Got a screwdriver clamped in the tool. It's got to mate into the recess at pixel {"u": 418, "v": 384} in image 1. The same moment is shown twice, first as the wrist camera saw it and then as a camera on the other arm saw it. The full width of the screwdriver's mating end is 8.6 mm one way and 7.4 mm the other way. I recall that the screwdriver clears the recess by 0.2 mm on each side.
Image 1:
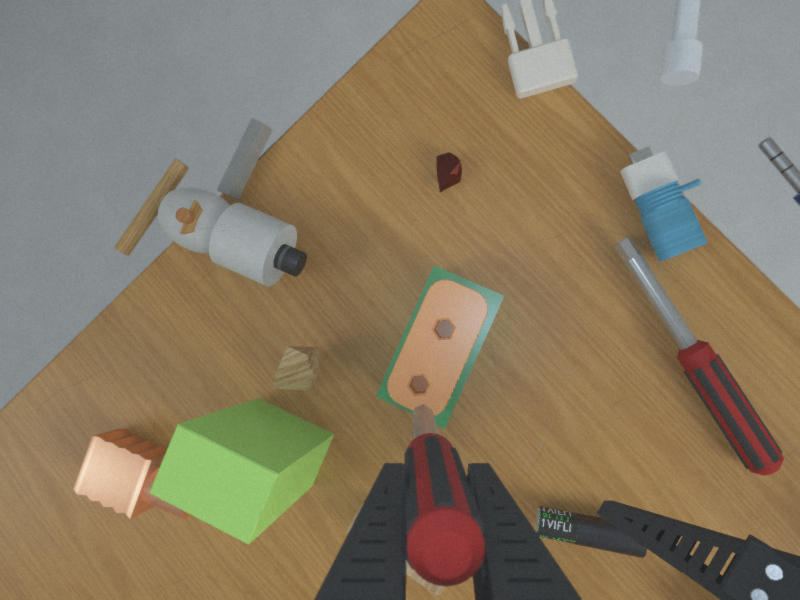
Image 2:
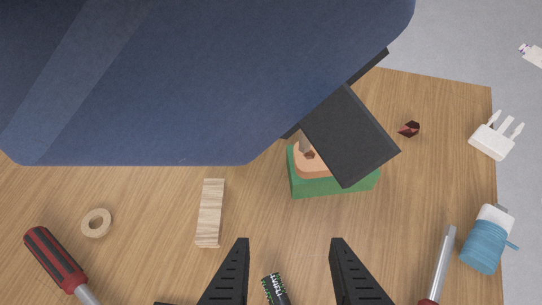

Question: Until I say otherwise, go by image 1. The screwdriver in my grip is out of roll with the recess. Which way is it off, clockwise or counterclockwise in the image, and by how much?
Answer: Counterclockwise, by 16°.

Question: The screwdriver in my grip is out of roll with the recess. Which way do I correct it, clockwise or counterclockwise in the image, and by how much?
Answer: Clockwise, by 16°.

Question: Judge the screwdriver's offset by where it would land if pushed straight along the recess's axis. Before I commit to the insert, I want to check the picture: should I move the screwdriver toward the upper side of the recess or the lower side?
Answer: Move it toward the upper side in the picture.

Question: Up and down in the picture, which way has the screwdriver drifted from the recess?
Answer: Down

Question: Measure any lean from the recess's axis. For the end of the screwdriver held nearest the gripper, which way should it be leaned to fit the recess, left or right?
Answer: left

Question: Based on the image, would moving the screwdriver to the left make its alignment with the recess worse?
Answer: No

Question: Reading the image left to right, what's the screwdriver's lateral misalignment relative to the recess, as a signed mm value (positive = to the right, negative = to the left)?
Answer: +4 mm

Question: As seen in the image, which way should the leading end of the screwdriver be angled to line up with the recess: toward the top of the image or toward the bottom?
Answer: bottom

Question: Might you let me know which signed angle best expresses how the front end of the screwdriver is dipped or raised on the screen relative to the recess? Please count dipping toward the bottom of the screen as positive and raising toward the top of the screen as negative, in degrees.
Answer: -4°

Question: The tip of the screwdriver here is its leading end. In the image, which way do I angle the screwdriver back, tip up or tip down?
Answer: Tip down
